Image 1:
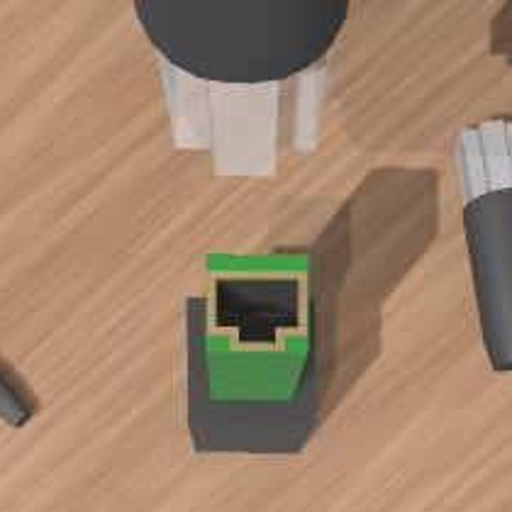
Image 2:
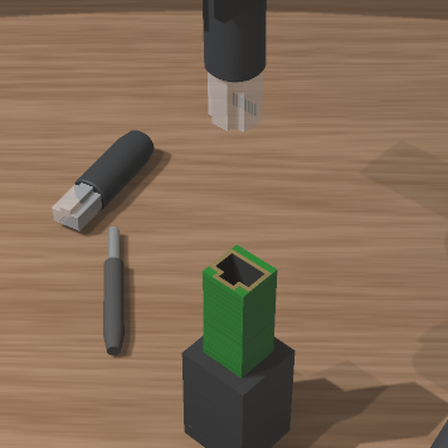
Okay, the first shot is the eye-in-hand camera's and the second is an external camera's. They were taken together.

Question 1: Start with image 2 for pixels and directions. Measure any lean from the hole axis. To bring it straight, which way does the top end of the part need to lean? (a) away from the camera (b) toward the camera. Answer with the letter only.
b
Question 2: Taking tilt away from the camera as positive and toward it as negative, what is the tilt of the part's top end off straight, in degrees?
+2°
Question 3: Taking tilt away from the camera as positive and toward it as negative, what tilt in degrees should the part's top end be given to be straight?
-2°
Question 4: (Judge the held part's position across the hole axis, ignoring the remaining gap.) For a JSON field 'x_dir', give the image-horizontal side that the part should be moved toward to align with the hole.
right
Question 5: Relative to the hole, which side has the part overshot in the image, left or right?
Left
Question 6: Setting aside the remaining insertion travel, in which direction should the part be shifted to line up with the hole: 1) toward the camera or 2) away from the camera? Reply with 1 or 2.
1
